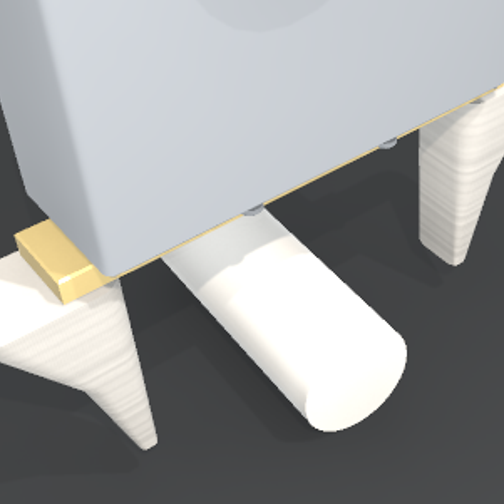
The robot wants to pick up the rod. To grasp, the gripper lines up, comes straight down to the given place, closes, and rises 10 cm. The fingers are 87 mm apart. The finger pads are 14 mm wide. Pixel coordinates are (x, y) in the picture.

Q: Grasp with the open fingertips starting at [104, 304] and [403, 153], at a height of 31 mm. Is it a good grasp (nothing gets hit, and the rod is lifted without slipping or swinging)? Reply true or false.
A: false
